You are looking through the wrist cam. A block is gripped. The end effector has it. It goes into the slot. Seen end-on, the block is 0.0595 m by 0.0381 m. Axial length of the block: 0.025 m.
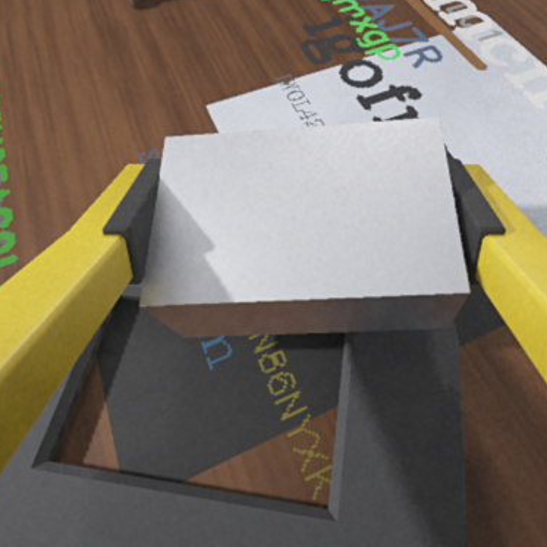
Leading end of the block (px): (311, 253)
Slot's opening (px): (207, 385)
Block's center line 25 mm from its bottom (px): (299, 206)
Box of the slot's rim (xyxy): [43, 290, 346, 508]
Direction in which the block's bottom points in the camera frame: [0.11, 0.48, 0.87]
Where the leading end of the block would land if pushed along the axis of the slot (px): (311, 279)

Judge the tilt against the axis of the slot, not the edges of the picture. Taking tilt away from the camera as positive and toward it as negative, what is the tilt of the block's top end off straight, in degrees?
-6°

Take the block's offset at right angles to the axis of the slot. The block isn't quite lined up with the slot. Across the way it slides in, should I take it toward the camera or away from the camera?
toward

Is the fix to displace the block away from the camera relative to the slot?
No

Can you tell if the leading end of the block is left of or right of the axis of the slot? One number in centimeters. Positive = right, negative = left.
2.99

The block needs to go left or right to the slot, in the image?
Left

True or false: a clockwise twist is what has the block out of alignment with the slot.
False

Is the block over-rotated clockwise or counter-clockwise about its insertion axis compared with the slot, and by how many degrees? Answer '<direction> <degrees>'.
counter-clockwise 8

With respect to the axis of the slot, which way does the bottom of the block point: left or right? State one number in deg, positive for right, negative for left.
8

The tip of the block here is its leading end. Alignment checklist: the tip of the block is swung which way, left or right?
right
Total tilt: 10°
